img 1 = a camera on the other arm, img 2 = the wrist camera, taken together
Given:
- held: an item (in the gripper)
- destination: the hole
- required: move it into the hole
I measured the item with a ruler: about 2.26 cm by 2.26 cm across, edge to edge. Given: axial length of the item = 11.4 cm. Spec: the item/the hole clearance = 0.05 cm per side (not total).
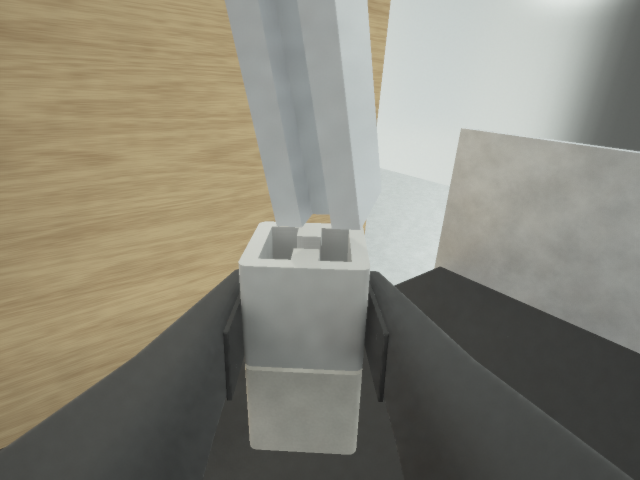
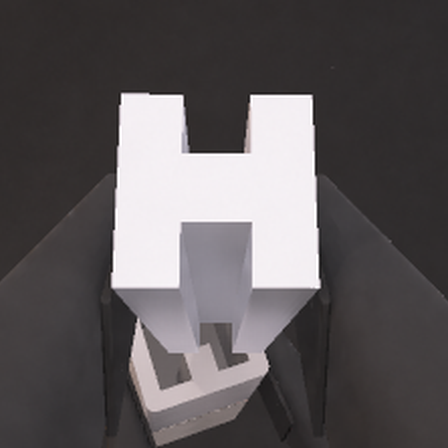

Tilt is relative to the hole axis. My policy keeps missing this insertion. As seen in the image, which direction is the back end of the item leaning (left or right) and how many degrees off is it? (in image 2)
Left, 3 degrees

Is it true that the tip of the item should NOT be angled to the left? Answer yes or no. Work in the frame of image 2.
no

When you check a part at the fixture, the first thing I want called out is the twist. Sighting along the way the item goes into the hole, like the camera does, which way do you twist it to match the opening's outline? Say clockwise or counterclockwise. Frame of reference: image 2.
counterclockwise

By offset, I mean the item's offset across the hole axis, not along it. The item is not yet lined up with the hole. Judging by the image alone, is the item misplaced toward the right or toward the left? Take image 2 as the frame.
Toward the right

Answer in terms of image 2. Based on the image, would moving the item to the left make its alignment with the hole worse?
No

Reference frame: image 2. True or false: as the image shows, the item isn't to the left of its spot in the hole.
True

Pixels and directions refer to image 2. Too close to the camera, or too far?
Too far.

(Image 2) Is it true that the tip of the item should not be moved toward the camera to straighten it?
No

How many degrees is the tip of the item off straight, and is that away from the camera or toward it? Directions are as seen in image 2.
12°, away from the camera
